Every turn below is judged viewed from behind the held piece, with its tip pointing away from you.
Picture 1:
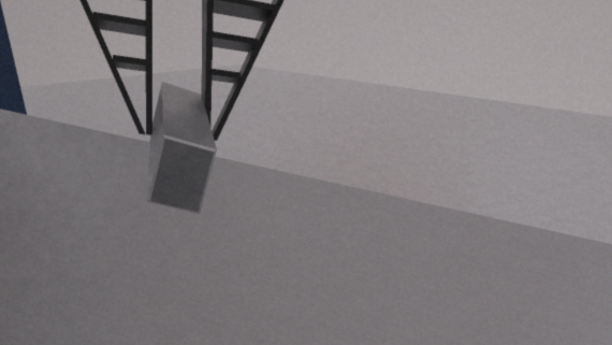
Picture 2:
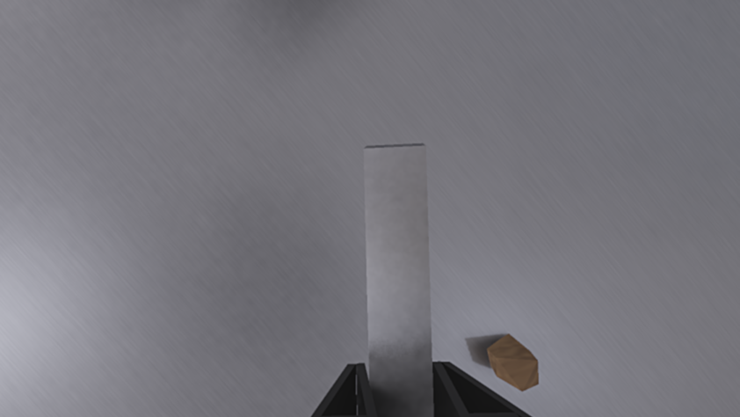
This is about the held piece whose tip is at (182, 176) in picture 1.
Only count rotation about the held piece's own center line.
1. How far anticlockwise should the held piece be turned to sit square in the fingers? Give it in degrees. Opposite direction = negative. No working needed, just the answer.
-11

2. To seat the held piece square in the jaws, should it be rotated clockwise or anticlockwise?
clockwise
